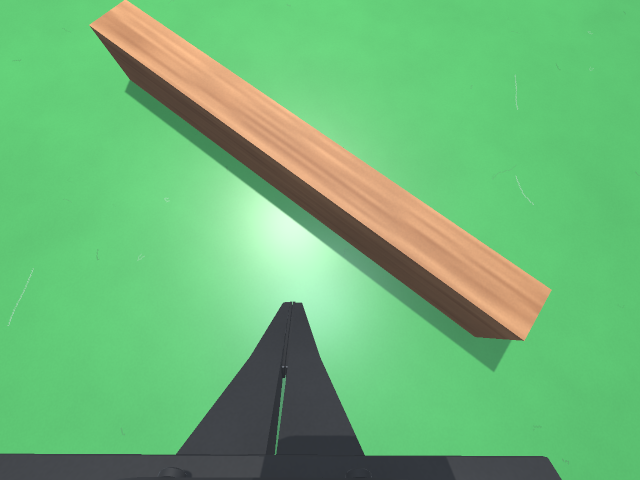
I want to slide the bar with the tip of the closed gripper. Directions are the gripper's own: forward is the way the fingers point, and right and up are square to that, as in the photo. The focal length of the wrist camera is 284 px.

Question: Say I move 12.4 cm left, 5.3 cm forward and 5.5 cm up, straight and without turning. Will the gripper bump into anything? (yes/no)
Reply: no
